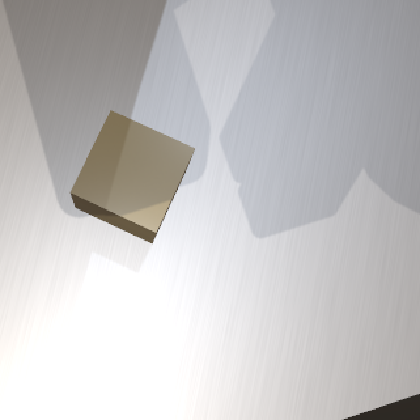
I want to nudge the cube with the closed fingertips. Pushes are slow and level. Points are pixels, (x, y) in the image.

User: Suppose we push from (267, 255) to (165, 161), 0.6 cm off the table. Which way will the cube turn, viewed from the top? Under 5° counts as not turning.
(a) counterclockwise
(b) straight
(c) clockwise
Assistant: a
